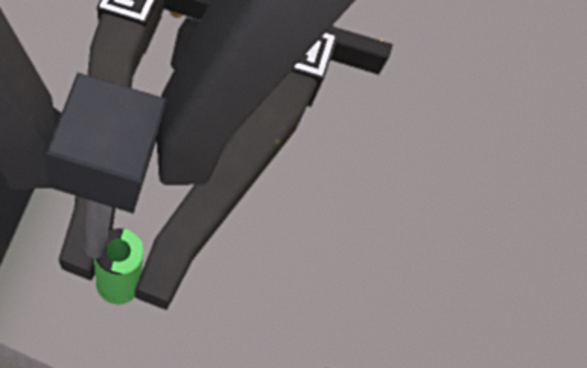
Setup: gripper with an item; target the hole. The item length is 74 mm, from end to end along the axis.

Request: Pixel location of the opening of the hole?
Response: [118, 250]
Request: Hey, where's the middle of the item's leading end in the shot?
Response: [94, 248]
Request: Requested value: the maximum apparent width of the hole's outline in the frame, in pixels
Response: 25 px
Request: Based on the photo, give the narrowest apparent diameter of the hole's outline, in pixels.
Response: 23 px
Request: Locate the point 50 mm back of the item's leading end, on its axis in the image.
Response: [102, 176]
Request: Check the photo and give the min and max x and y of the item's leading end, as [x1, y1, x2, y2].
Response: [86, 240, 103, 256]
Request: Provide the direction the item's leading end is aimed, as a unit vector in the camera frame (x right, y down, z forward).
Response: [-0.06, 0.44, 0.90]
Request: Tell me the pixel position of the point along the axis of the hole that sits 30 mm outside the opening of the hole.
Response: [119, 198]
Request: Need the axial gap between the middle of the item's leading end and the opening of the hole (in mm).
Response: 2 mm
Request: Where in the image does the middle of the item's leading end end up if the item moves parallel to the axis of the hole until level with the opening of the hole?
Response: [95, 251]
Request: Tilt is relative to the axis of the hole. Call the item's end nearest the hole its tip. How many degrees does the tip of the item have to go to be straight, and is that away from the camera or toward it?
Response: 7°, toward the camera
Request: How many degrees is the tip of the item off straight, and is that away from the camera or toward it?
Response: 7°, away from the camera
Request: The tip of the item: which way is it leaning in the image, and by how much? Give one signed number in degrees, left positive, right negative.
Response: 3°
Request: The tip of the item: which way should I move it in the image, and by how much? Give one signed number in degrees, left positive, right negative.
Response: -3°
